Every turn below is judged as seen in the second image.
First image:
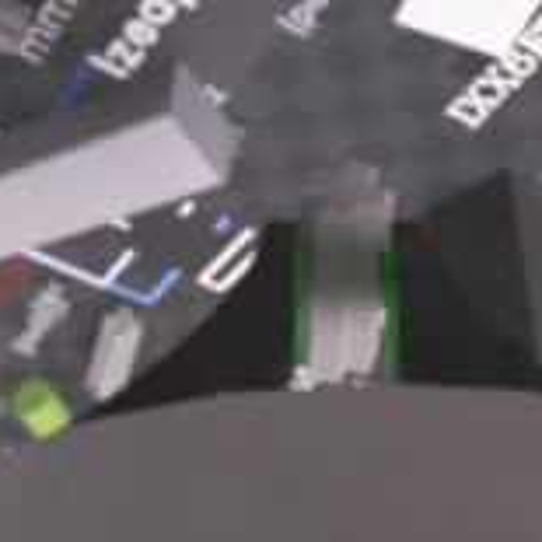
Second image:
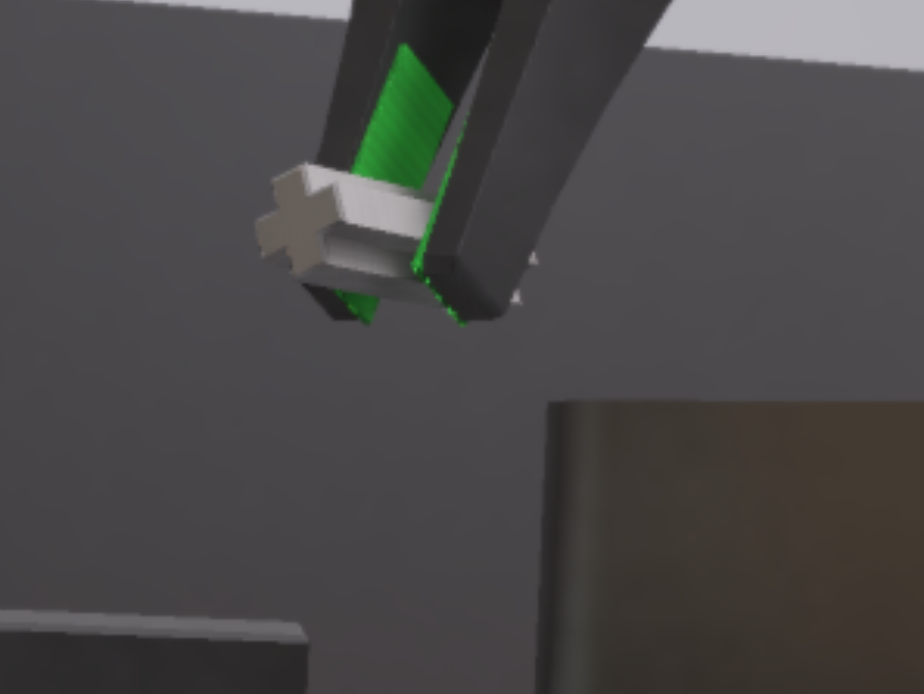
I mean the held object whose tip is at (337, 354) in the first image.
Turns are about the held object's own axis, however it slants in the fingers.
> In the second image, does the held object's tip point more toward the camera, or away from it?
Toward
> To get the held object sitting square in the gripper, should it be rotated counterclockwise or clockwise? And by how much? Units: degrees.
Clockwise, 21 degrees
